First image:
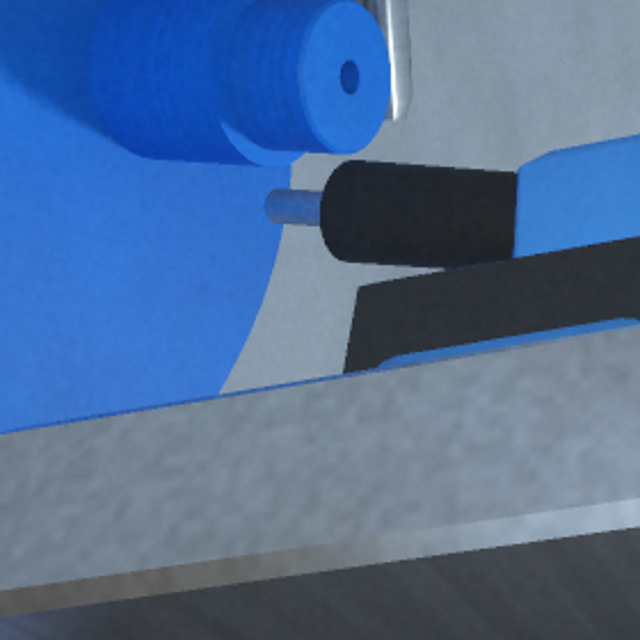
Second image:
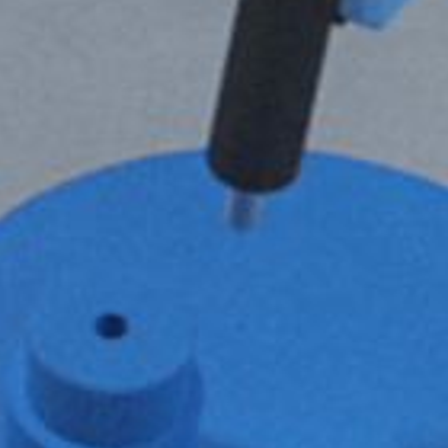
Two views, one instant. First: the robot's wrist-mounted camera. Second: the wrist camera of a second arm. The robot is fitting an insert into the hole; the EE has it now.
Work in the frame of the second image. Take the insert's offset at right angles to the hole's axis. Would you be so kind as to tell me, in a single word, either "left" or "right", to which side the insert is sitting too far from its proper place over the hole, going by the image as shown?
right
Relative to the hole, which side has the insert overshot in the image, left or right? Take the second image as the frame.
Right
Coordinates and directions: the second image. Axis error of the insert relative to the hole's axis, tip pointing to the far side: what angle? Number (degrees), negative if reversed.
0
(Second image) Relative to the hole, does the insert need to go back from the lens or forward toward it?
Forward toward the lens, 16.2 mm.
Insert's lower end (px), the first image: (275, 205)
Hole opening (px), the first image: (350, 77)
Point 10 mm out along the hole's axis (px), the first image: (427, 79)
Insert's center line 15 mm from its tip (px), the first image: (403, 214)
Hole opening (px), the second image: (111, 325)
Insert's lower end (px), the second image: (239, 221)
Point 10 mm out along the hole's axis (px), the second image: (117, 259)
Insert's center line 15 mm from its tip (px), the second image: (262, 118)
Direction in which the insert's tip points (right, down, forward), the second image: [-0.05, 0.59, 0.81]
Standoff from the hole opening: 1.5 mm
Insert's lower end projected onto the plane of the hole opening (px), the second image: (238, 230)
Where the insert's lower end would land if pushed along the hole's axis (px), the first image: (263, 204)
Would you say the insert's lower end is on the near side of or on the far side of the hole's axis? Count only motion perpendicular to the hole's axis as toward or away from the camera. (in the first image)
Near side
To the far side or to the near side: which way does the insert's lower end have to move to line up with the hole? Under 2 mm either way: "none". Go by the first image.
Far side
